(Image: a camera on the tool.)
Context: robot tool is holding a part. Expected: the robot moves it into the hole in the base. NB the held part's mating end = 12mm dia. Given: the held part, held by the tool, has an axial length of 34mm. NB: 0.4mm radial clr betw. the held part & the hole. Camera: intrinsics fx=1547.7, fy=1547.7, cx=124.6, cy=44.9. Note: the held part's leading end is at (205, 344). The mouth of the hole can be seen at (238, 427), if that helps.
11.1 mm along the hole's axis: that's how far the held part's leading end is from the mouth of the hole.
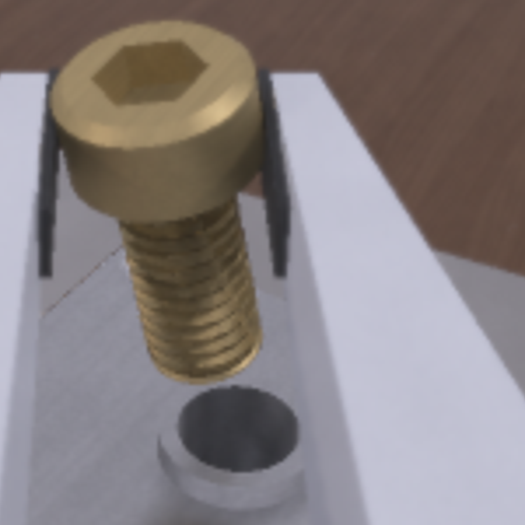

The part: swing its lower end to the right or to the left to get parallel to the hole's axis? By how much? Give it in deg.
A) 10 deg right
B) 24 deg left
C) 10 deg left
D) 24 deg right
C

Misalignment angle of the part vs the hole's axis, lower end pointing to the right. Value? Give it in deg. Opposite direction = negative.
10

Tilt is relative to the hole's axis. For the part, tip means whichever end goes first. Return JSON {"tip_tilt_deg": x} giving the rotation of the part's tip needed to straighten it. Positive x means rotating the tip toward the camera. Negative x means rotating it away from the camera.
{"tip_tilt_deg": 5}

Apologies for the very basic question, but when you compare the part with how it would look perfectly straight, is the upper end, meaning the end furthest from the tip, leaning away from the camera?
No

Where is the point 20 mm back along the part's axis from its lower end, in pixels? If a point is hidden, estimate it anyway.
(174, 193)

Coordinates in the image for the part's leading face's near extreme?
(204, 386)

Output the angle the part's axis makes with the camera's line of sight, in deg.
46 deg

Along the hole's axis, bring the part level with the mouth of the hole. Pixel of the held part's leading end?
(202, 426)
